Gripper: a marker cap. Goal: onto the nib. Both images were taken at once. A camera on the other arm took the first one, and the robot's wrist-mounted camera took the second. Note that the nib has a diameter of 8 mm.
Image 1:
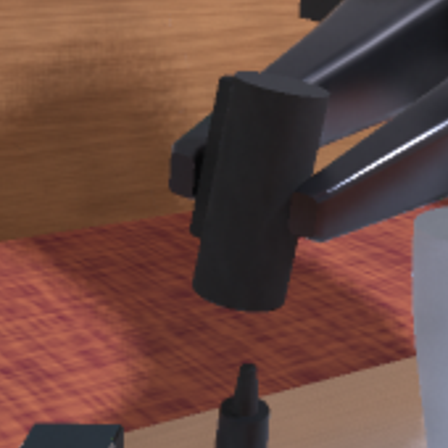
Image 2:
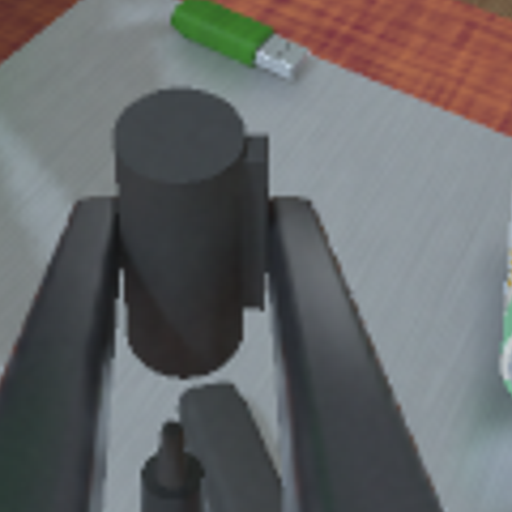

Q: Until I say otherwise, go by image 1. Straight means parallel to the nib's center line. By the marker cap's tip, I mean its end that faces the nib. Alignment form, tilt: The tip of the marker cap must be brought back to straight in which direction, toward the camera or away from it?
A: The tip must be brought back 9.3° away from the camera.
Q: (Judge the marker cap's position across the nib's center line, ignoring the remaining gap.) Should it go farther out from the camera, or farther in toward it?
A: Farther out from the camera, 1.1 mm.
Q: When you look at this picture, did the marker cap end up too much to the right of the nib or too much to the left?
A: left
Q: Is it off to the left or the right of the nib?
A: left
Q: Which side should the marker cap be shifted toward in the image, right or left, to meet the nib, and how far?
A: Right, 2.3 mm
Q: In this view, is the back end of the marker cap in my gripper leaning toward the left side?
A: No
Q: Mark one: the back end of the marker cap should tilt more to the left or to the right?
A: left
